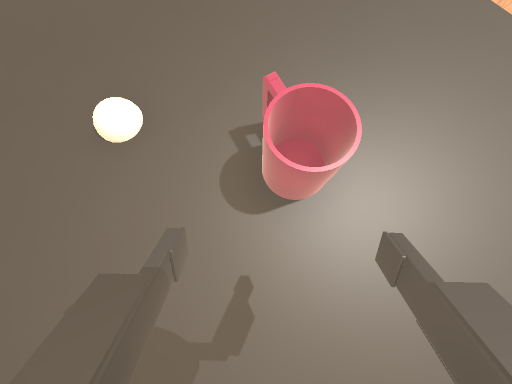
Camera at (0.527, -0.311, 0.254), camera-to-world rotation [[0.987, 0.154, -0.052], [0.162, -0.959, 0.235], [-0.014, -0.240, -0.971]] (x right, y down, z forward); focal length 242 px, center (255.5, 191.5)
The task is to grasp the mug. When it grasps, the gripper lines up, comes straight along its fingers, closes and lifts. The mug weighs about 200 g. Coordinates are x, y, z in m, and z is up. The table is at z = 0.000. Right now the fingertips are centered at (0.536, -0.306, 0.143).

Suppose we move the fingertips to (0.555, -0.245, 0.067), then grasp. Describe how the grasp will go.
It slips out as the fingers close.
